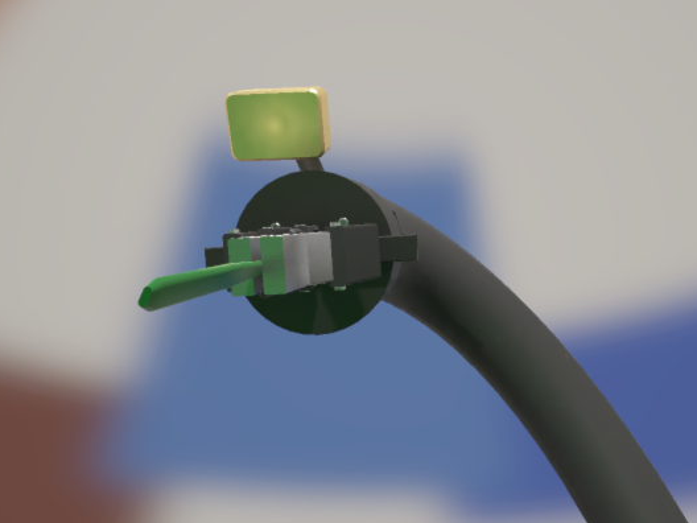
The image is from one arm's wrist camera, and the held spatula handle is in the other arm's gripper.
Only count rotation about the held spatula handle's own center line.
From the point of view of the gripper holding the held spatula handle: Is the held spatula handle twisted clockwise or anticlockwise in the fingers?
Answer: anticlockwise
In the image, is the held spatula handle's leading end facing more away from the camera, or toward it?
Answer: toward
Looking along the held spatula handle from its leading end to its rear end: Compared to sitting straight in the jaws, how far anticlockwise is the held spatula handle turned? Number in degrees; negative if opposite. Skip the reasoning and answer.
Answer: -30.0
